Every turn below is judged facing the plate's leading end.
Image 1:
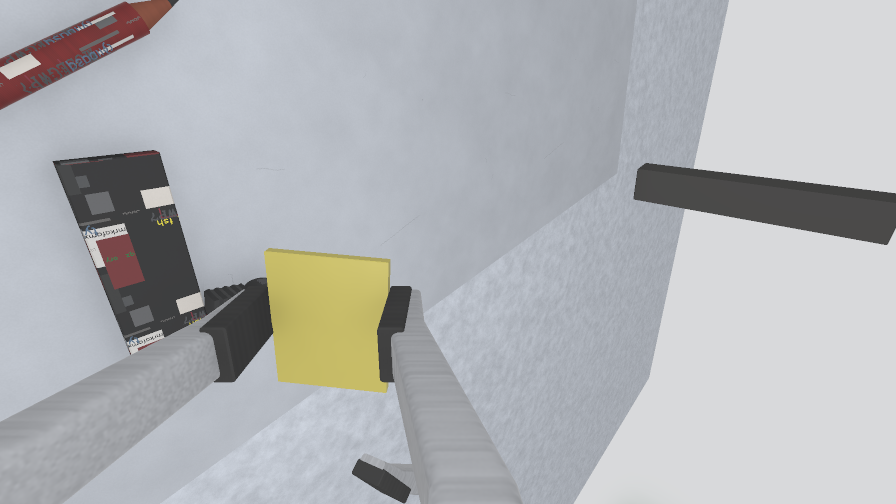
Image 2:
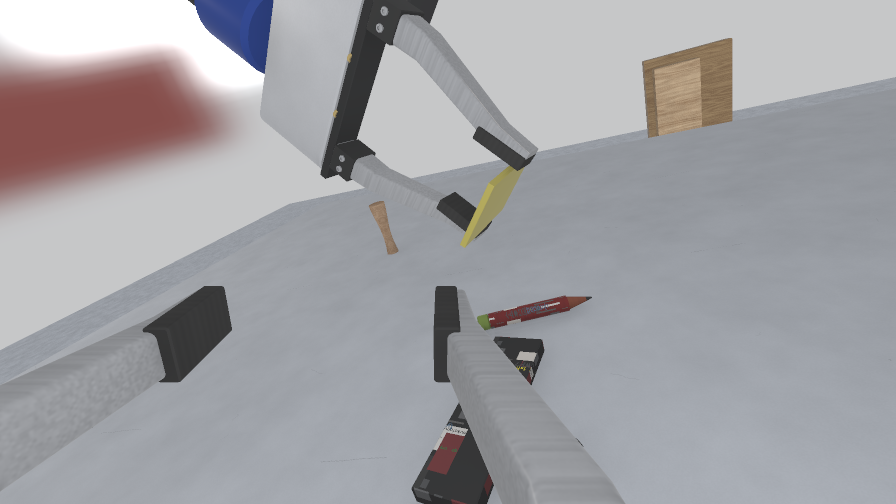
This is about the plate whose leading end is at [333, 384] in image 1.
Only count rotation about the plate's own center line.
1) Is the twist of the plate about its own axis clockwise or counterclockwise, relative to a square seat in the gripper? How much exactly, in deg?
counterclockwise, 4°
